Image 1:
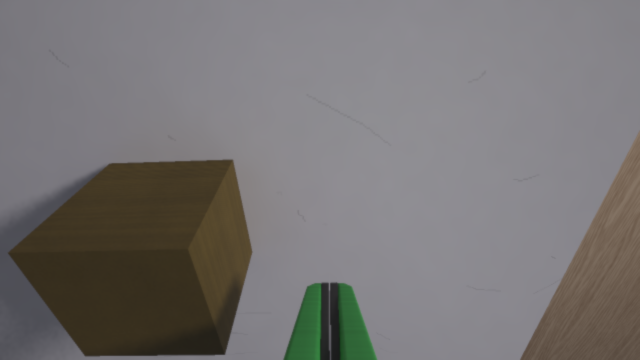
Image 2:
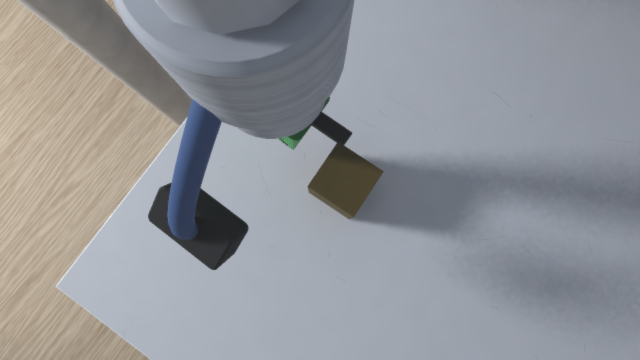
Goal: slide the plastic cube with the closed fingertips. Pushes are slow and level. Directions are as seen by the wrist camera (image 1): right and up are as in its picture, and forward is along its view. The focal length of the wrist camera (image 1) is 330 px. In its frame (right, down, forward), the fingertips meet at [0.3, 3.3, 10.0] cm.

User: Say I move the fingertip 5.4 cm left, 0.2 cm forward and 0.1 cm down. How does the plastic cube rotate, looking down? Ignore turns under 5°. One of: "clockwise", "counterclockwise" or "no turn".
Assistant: no turn

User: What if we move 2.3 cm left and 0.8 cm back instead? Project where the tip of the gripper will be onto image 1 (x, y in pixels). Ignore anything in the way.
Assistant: [249, 298]

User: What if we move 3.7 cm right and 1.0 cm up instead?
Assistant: [450, 257]

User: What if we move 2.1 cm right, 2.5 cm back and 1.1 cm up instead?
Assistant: [423, 277]

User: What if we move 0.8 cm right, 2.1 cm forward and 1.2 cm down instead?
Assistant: [349, 303]

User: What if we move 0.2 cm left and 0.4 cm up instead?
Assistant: [321, 275]
